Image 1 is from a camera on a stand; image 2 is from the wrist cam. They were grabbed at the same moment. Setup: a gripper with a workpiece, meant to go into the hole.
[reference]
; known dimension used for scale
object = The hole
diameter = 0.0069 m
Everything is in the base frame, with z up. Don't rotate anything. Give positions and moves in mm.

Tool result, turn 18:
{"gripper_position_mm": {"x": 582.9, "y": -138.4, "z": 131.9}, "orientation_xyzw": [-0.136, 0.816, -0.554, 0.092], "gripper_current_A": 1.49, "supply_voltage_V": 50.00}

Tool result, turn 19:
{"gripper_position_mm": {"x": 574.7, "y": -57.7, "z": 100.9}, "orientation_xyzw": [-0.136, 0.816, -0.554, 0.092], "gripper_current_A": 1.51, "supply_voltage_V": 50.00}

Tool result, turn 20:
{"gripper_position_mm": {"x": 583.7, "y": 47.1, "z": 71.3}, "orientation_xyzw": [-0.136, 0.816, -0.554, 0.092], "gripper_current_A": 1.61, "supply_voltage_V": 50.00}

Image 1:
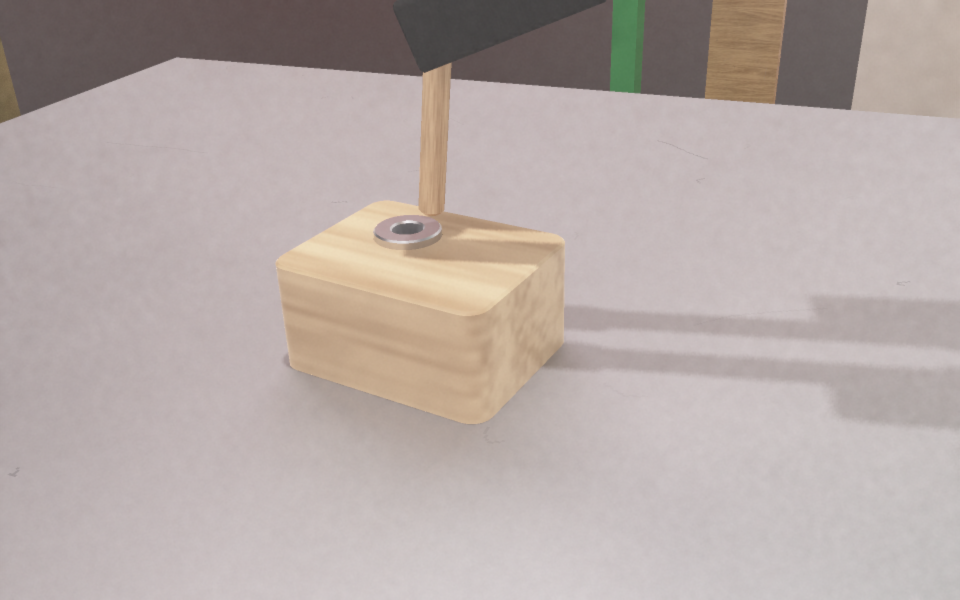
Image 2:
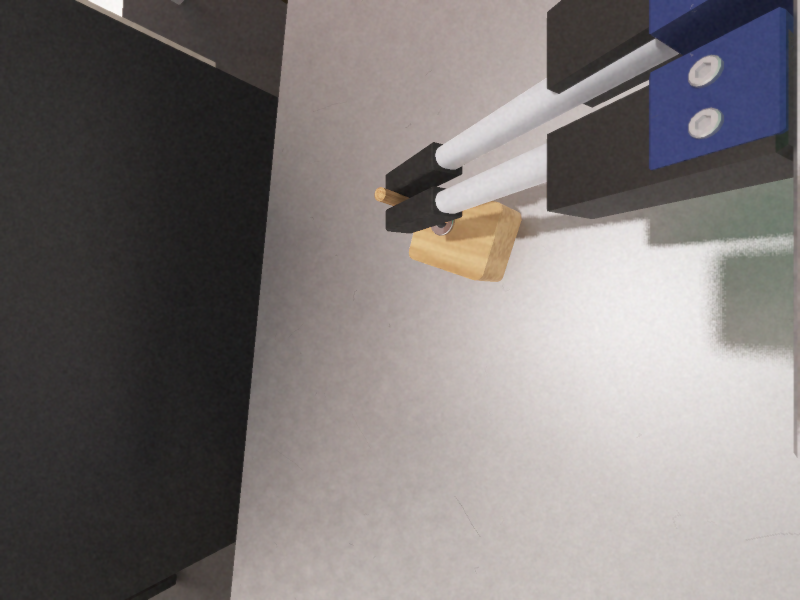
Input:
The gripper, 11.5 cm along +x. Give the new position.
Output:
{"x": 698.7, "y": 47.1, "z": 71.3}

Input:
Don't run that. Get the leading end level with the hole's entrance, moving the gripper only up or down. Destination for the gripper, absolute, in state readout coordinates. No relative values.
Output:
{"x": 583.7, "y": 47.1, "z": 67.6}

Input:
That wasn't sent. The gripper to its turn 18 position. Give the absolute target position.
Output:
{"x": 582.9, "y": -138.4, "z": 131.9}
